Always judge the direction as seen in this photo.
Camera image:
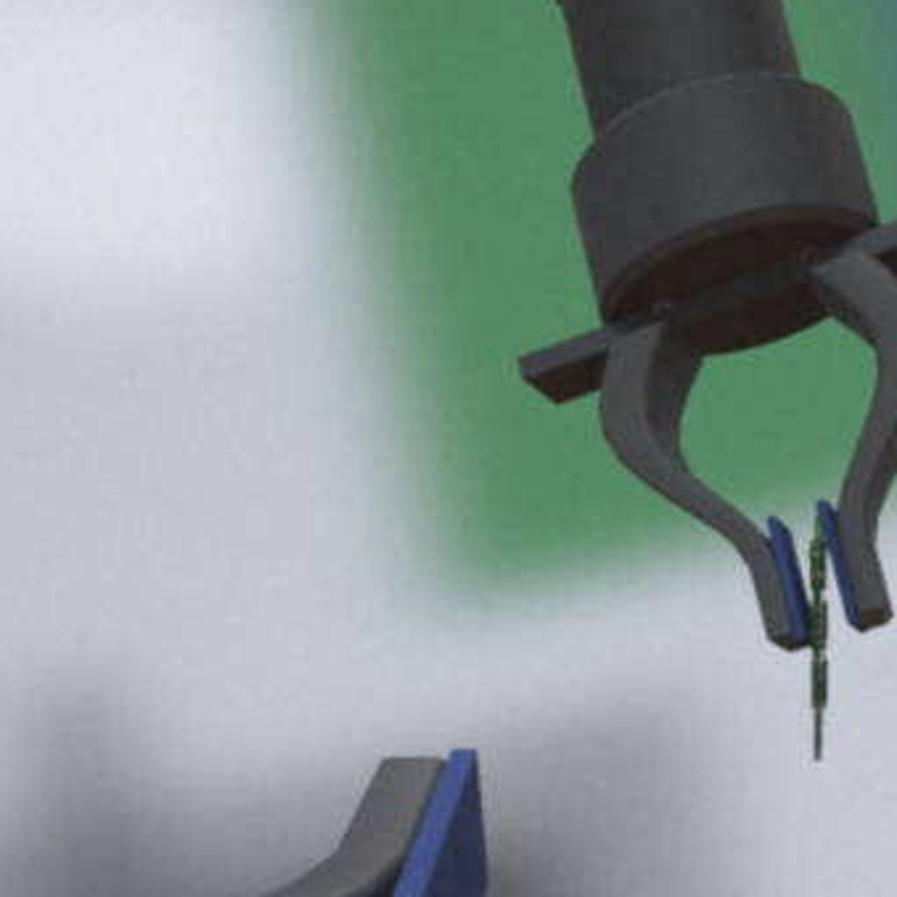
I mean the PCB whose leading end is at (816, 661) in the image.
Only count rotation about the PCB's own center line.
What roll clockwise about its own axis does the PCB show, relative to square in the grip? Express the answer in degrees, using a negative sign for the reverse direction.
+18
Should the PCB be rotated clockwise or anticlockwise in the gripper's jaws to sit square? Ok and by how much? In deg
18 degrees anticlockwise
